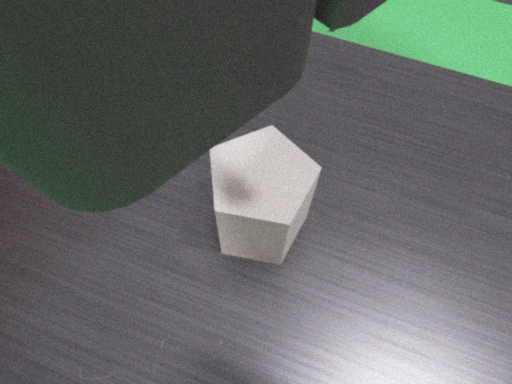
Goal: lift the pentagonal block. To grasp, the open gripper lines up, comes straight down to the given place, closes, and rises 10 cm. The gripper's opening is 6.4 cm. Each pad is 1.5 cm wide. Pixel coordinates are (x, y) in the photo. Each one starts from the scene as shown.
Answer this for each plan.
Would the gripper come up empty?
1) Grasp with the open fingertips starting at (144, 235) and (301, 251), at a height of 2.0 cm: Yes
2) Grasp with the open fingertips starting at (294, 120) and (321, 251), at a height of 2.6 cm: Yes
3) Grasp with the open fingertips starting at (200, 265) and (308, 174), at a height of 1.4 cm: No
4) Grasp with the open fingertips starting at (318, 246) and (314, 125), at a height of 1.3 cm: Yes
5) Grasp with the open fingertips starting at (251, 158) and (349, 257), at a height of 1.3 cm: No
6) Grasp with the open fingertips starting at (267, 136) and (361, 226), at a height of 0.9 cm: Yes
